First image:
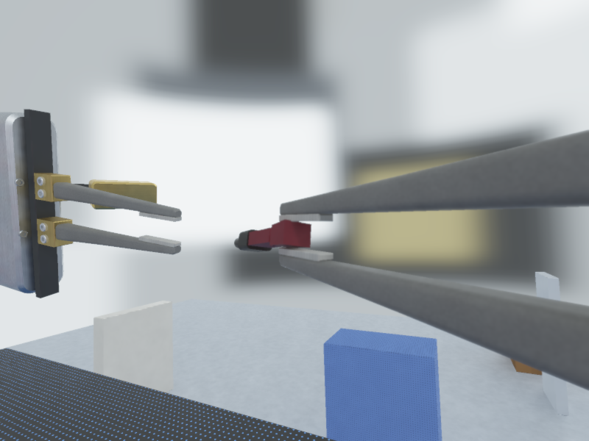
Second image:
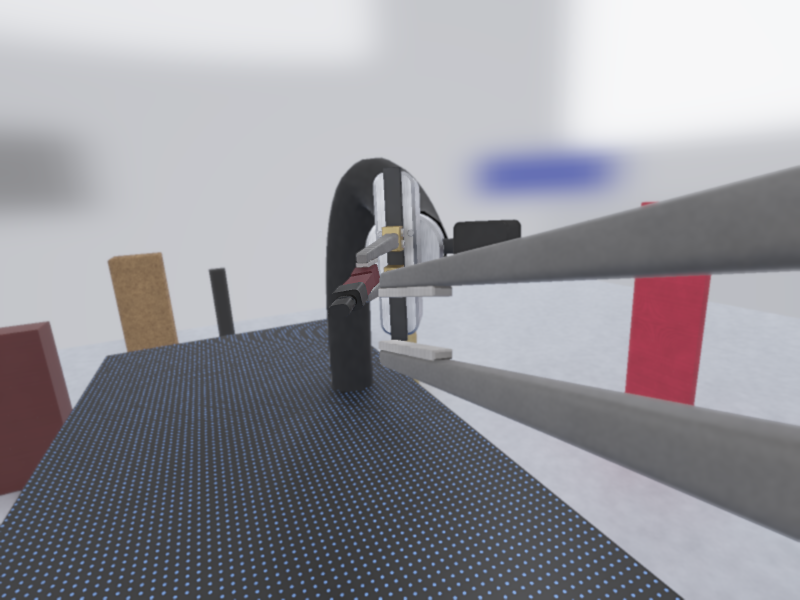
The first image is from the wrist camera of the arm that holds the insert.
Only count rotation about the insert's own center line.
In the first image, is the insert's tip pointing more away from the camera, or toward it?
Away
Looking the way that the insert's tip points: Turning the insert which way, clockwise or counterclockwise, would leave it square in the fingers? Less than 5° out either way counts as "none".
Counterclockwise
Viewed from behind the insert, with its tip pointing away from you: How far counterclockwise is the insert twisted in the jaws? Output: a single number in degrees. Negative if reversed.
-9
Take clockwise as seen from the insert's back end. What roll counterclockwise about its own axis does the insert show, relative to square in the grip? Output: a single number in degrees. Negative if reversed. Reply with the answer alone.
-9
